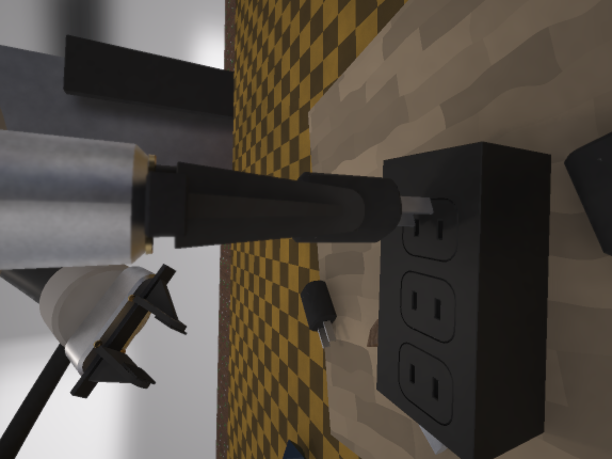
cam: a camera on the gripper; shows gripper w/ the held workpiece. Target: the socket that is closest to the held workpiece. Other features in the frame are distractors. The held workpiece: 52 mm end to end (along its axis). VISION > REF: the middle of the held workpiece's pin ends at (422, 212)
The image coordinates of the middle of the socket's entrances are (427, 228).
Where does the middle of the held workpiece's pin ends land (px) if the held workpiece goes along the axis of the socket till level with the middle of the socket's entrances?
(427, 212)
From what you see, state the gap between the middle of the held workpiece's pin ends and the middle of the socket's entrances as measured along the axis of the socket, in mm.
2.8 mm
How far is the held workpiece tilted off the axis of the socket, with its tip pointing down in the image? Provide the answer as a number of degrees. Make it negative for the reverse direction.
1
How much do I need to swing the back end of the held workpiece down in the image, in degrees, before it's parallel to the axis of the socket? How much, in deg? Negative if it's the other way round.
1
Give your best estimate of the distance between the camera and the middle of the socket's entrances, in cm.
13.8 cm
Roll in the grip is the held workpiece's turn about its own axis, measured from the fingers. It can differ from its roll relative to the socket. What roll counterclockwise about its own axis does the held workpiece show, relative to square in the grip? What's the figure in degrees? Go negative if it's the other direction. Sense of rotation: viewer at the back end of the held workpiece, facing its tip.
25
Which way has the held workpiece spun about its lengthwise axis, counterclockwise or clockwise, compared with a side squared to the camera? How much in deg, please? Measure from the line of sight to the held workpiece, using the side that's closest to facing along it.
Counterclockwise, 25°
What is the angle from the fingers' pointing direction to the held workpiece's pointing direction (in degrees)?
9°
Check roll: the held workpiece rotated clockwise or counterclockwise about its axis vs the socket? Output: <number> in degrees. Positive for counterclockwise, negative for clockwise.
25
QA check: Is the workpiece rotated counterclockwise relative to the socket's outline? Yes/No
Yes
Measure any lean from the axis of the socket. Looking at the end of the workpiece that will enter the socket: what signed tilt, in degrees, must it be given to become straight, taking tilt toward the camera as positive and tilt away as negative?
-9°
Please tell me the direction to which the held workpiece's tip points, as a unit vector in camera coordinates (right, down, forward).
[0.94, 0.04, 0.33]
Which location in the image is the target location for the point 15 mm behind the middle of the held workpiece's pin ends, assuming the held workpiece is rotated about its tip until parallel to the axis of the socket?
(392, 211)
